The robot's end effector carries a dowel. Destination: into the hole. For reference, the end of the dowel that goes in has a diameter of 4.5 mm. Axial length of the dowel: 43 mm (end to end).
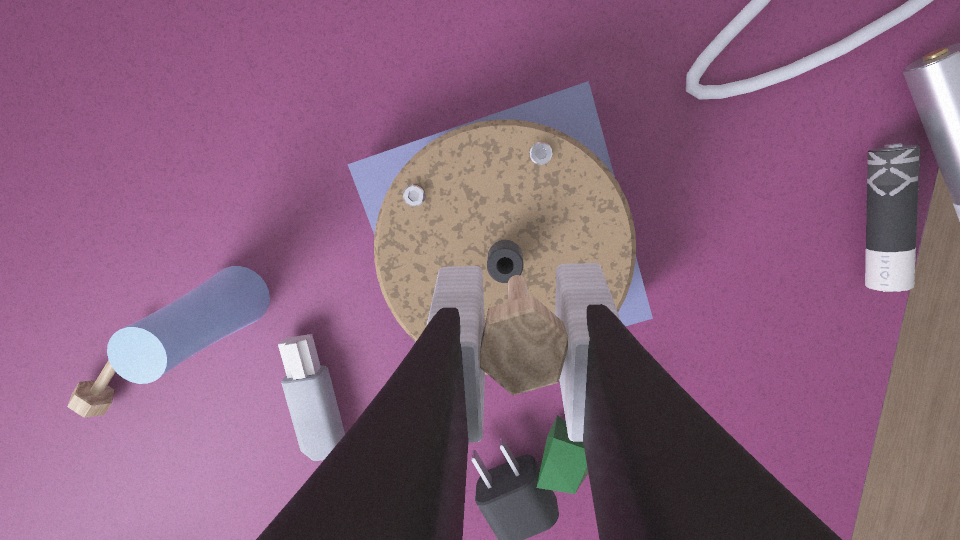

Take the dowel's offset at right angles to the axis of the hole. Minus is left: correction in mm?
-2.8 mm
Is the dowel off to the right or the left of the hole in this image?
The right
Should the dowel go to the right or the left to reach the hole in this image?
The left
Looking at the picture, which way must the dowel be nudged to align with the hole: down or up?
Down
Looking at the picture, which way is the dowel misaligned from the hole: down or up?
Up
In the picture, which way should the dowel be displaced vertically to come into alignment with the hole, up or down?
Down
